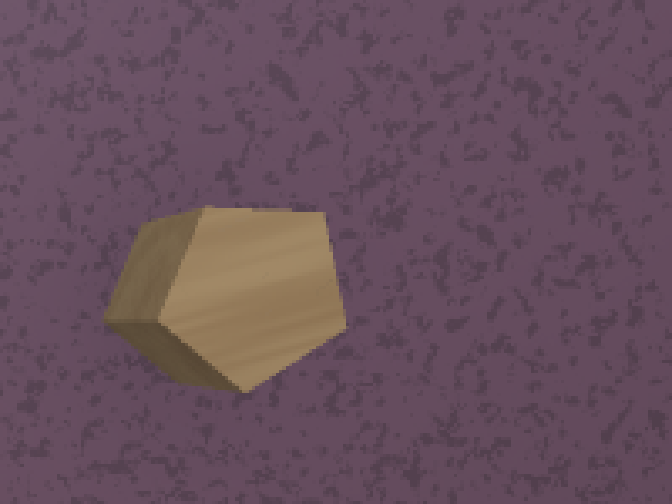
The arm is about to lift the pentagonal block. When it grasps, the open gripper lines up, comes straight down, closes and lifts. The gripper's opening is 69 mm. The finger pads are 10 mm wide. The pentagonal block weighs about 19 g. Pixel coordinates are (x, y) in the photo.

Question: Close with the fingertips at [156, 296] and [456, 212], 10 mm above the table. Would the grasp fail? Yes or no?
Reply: Yes
